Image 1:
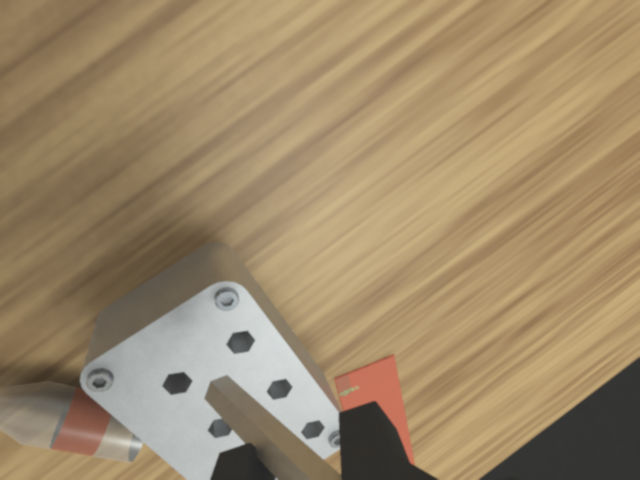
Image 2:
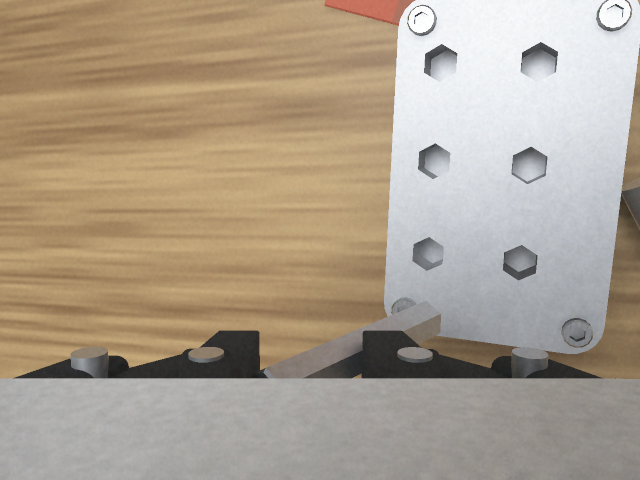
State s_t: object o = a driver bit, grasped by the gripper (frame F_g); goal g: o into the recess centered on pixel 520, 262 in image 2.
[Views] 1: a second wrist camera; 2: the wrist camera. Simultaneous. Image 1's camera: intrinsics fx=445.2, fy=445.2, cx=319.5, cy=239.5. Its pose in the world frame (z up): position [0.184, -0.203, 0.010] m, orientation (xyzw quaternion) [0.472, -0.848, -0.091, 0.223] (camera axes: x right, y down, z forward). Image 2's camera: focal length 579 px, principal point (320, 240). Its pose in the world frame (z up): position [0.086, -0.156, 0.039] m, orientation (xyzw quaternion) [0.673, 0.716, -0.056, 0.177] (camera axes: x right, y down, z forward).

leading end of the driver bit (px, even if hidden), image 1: (220, 391)
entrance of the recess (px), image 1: (177, 383)
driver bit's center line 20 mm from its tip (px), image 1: (261, 431)
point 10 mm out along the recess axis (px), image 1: (177, 408)
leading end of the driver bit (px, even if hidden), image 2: (426, 319)
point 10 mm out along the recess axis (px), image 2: (519, 271)
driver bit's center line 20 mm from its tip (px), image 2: (366, 346)
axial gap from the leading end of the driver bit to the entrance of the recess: 24.9 mm
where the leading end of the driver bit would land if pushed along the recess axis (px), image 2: (443, 289)
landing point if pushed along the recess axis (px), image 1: (211, 330)
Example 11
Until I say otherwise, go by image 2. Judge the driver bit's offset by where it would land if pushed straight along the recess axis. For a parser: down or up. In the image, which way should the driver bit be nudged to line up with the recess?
up
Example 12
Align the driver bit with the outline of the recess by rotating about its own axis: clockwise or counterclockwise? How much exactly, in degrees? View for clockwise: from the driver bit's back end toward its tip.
2° clockwise
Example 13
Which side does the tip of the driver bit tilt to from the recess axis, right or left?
right
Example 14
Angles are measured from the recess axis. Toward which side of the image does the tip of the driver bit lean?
Right
